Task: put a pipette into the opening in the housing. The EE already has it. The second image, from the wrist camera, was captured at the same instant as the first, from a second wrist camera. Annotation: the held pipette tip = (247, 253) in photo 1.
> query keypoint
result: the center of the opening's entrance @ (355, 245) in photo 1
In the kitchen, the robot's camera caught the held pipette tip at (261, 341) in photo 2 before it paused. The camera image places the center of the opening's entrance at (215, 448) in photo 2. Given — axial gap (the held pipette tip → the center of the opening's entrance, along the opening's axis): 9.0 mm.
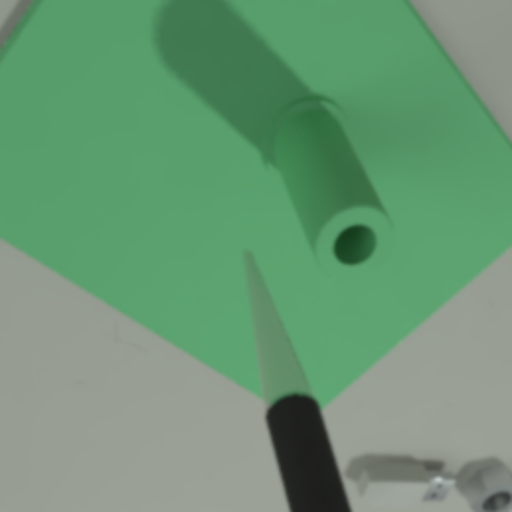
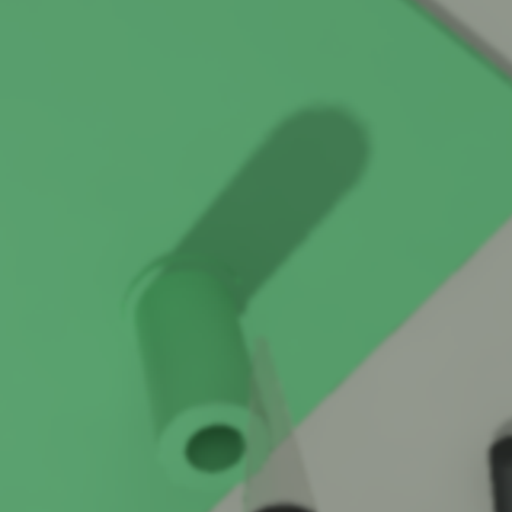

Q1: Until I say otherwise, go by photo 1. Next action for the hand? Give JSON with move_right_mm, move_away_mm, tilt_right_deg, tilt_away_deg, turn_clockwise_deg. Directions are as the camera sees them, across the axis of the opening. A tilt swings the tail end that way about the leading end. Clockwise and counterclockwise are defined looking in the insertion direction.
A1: {"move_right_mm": 19.8, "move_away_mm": 14.6, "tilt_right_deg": 2, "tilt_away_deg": -6, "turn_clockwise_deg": 0}
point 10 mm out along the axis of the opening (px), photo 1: (368, 274)
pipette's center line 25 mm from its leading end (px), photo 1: (275, 353)
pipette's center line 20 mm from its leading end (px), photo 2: (270, 433)
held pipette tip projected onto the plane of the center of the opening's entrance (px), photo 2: (250, 306)
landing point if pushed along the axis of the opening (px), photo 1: (237, 225)
